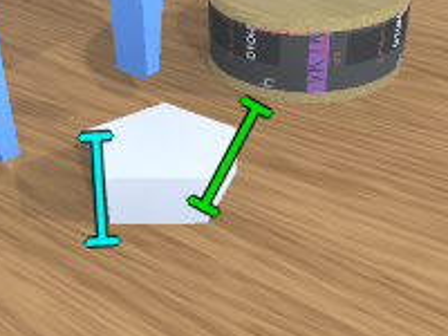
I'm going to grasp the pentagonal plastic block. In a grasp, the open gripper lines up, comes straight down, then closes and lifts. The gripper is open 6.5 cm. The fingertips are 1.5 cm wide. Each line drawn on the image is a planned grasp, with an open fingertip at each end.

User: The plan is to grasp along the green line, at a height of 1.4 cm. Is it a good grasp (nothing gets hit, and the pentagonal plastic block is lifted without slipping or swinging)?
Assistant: Yes
